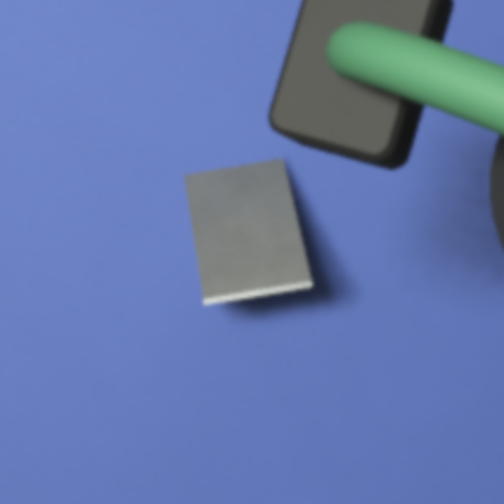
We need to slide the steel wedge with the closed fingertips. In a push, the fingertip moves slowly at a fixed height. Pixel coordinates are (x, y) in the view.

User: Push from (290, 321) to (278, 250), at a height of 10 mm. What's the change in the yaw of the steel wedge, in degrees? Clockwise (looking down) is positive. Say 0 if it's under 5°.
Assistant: -39
